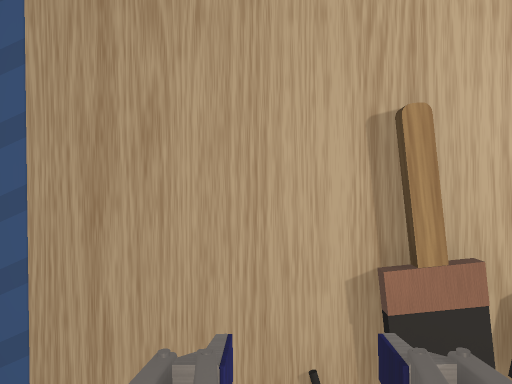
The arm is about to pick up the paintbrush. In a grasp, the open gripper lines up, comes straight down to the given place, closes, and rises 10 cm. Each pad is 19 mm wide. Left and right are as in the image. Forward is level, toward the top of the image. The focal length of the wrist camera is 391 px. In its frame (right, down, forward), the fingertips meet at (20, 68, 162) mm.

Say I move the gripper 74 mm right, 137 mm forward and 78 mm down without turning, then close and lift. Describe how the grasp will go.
The fingers miss it, and close on air.

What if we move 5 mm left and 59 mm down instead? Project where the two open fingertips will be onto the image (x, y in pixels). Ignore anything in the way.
(232, 312) and (338, 311)

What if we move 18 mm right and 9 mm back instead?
(276, 377) and (422, 377)
